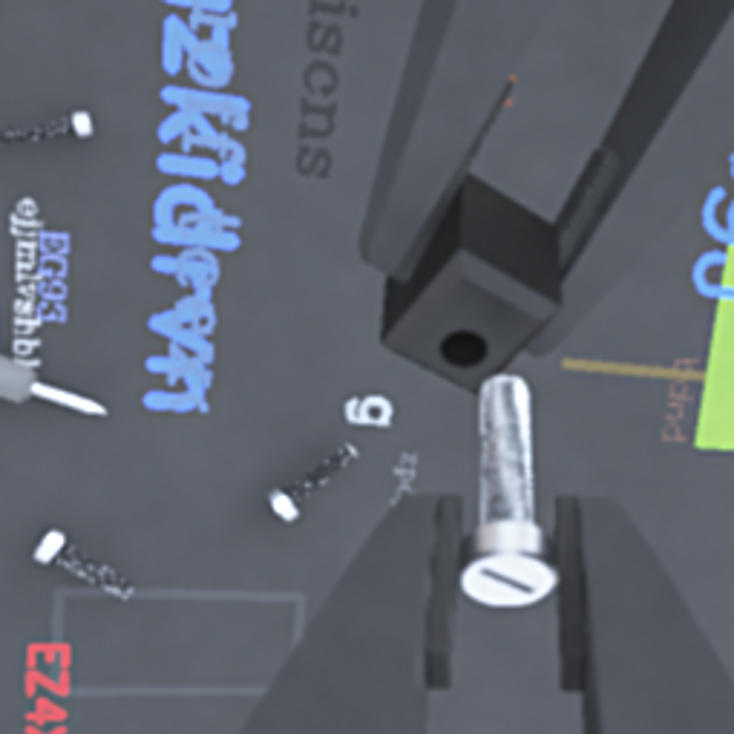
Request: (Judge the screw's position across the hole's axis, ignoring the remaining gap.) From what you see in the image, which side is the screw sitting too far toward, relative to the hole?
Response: The right

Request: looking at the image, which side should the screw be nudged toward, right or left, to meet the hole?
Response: left

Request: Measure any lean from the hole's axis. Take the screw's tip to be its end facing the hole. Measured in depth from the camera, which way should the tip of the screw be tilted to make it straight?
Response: Away from the camera
